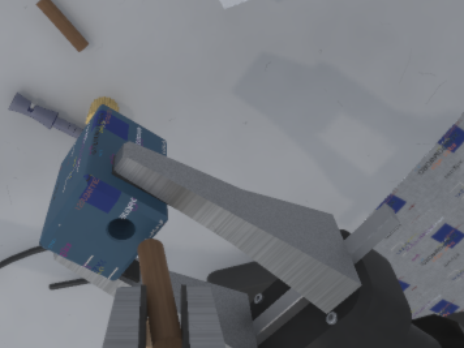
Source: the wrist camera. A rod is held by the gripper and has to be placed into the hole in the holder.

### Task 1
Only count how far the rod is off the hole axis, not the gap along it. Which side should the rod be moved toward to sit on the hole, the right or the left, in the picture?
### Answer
left
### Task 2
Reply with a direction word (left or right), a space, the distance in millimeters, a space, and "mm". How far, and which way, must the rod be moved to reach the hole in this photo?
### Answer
left 10 mm
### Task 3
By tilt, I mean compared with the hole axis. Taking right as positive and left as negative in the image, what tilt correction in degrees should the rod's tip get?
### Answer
8°
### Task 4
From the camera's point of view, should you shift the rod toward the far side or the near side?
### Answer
The near side
